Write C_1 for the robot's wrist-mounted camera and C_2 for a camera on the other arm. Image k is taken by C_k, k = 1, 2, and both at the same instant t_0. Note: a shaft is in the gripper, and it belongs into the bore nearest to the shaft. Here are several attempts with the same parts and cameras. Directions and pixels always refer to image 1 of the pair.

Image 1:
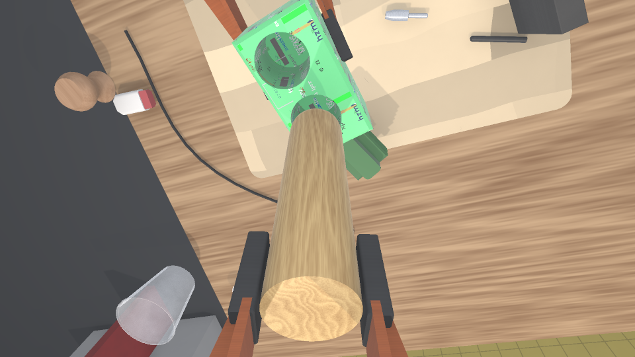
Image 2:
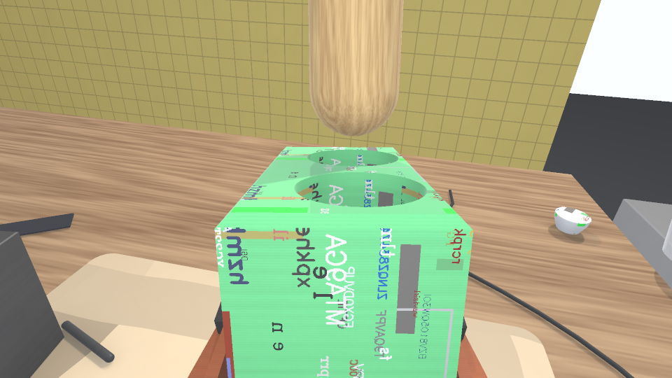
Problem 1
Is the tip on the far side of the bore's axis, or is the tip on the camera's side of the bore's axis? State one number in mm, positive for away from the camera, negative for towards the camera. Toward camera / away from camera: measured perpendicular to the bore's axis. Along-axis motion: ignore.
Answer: 0.0

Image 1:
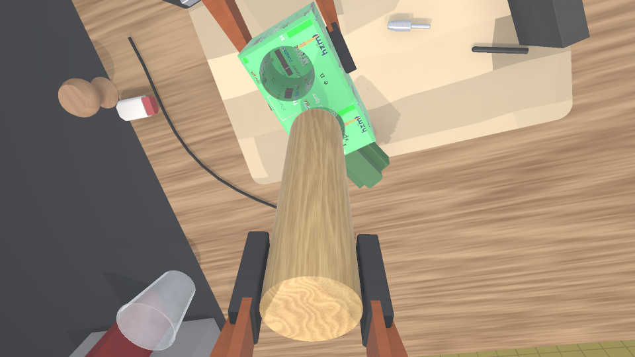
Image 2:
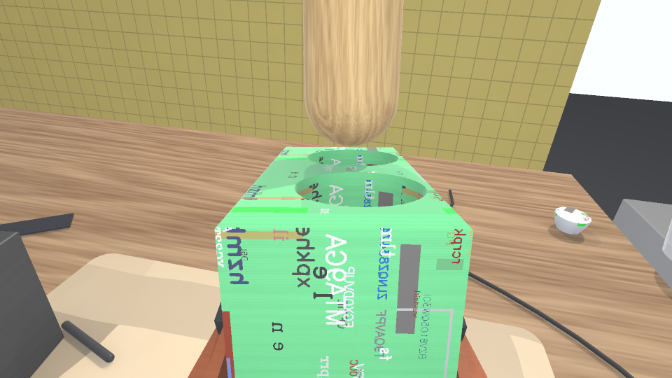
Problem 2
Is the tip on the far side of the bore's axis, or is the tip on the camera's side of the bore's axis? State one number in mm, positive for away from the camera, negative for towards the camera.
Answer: -7.2

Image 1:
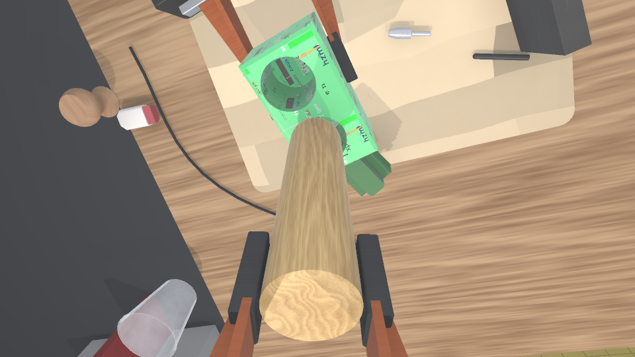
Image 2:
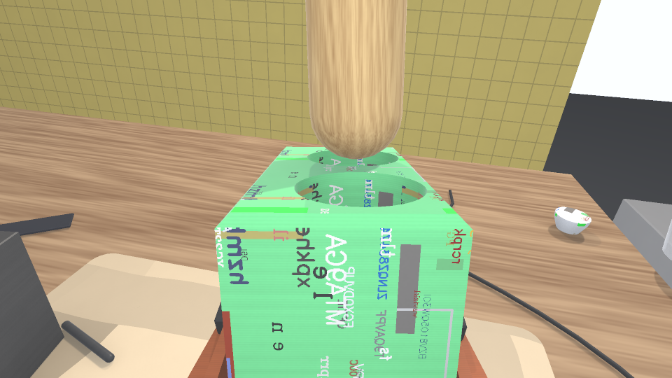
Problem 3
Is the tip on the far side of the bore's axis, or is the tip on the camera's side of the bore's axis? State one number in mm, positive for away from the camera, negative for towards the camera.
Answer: -5.5

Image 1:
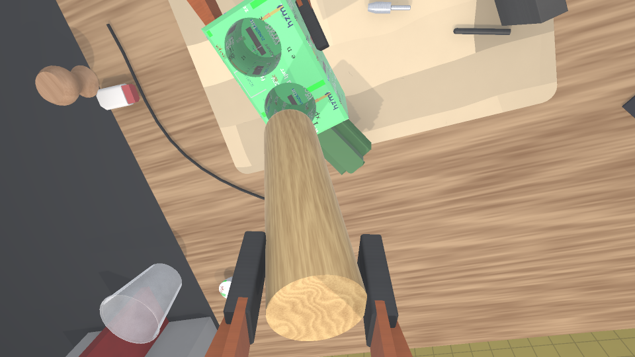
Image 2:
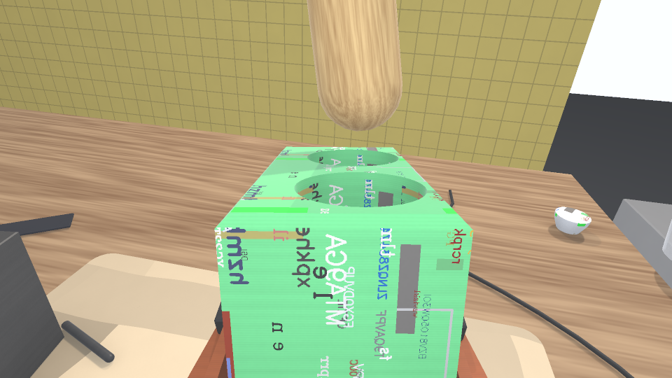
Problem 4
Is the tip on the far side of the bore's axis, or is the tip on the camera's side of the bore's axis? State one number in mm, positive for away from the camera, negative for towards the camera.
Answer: 7.8
